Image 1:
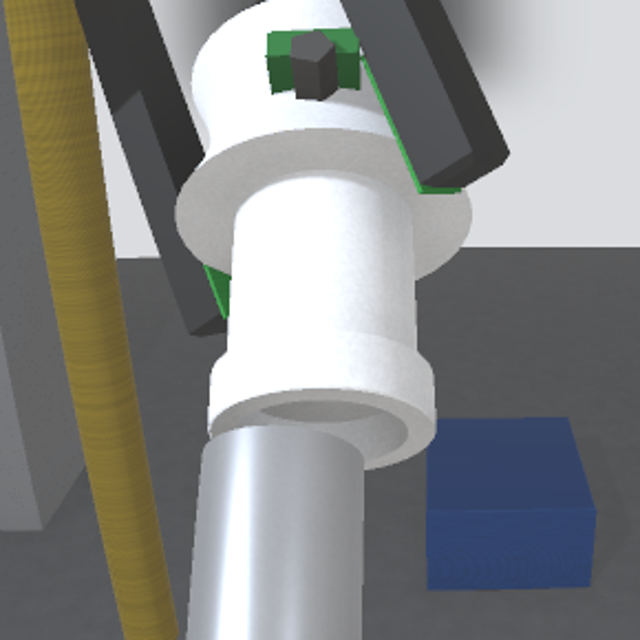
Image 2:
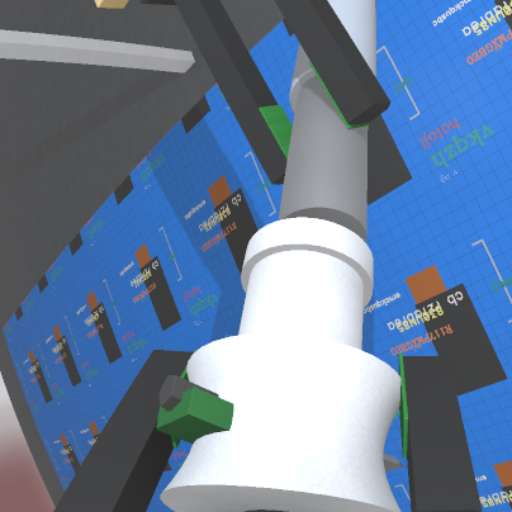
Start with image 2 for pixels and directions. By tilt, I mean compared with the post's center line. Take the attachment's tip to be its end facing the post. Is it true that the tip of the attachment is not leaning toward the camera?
Yes
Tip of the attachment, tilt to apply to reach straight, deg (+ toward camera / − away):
4°
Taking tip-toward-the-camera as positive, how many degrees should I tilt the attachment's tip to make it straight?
4 degrees
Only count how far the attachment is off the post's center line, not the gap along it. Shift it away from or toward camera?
Toward
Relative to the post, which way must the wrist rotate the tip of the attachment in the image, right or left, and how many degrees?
Left, 2 degrees
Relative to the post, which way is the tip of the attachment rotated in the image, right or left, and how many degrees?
Right, 2 degrees
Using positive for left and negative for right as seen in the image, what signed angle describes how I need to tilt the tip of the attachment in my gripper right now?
2°
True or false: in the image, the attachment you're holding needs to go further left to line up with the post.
False
